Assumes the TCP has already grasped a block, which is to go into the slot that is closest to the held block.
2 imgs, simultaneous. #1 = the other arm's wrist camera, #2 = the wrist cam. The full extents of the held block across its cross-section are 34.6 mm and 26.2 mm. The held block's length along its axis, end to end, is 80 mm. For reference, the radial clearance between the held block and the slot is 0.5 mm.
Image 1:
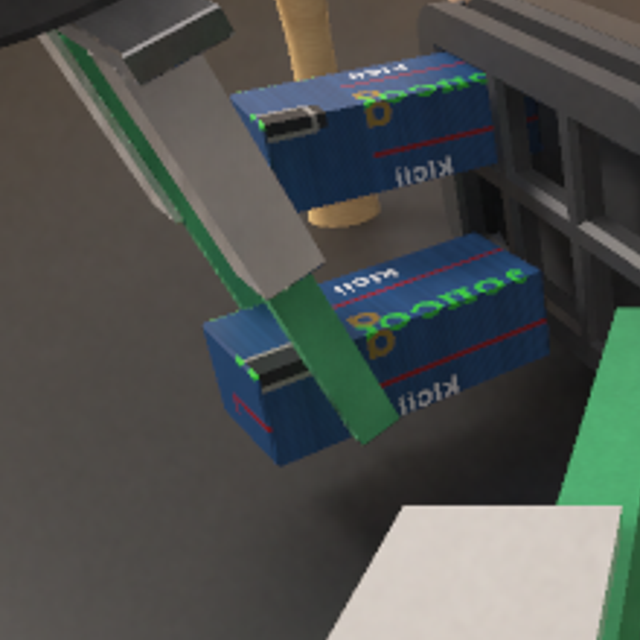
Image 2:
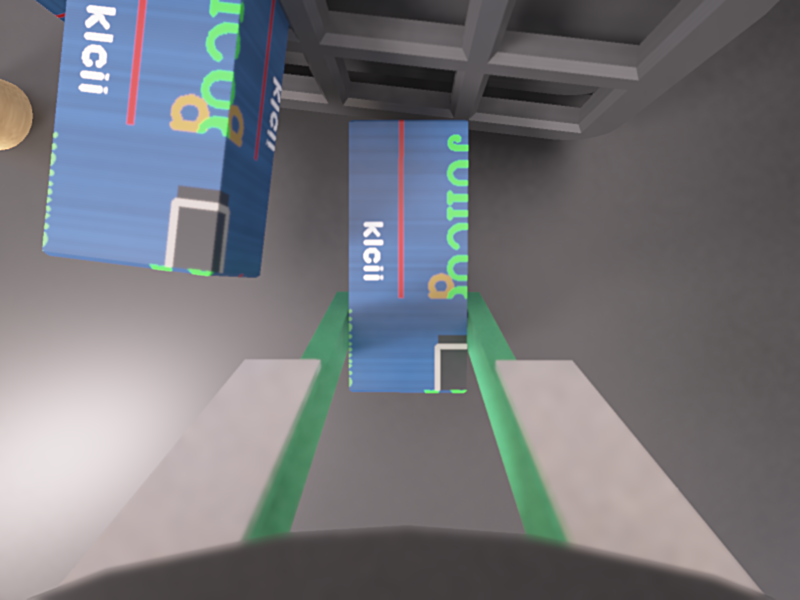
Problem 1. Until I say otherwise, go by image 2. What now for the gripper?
Tilt the block's back end 7° left, pivoting on its tip. Move the block 5.5 mm left and 2.2 mm to the near side. Then slide it straight in.
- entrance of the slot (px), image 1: (544, 264)
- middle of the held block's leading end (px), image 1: (513, 291)
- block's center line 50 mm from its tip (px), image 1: (351, 352)
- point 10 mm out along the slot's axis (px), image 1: (513, 274)
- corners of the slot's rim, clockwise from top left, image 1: (512, 203), (567, 242), (576, 328), (522, 284)
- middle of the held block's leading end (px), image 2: (408, 135)
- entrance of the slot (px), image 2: (396, 90)
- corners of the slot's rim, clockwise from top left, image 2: (332, 60), (457, 74), (448, 115), (347, 103)
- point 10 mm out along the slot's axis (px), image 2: (392, 122)
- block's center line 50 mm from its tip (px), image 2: (408, 290)
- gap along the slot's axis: 12.6 mm
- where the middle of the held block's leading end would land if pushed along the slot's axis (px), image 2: (413, 96)
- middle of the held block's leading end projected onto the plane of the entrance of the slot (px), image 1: (553, 279)
